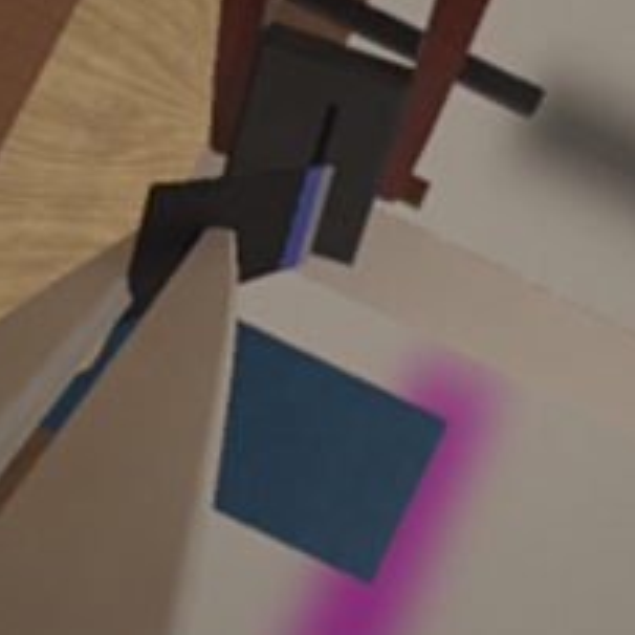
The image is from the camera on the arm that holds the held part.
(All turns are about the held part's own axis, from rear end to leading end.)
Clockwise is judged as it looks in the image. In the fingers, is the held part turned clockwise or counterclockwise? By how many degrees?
18° clockwise
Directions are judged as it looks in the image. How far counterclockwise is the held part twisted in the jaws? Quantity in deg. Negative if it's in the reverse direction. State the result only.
-18
